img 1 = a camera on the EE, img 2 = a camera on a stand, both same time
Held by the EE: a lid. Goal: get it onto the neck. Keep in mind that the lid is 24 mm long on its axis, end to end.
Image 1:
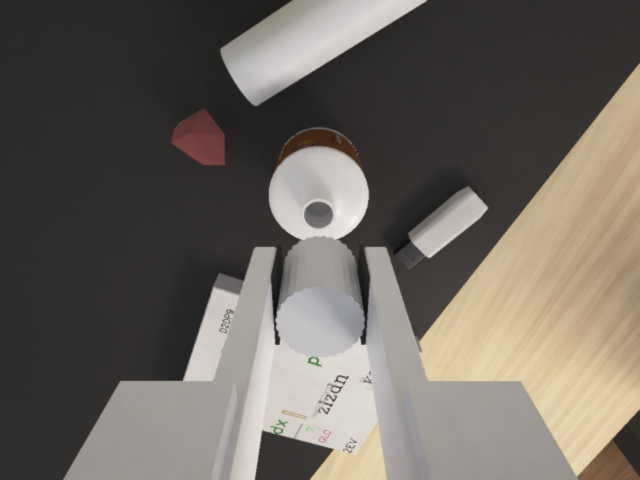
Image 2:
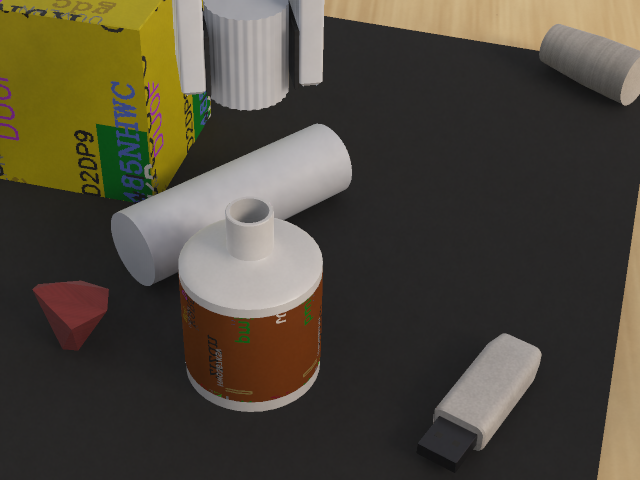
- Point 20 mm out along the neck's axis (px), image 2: (247, 148)
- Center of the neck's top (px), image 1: (318, 215)
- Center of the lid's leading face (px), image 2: (248, 88)
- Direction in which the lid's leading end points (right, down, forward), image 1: [0.00, -0.45, 0.89]

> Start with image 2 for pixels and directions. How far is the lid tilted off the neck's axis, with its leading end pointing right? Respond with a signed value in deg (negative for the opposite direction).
0

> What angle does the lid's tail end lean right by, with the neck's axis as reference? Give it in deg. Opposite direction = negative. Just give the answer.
0
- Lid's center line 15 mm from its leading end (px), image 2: (246, 33)
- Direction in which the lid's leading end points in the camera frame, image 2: [-0.02, 0.77, 0.64]
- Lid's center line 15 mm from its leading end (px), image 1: (320, 300)
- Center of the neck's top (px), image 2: (249, 210)
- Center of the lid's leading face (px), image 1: (320, 268)
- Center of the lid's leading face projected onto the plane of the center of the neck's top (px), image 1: (319, 214)
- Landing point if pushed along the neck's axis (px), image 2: (251, 209)

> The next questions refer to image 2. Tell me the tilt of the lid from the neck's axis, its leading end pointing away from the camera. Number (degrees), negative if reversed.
0
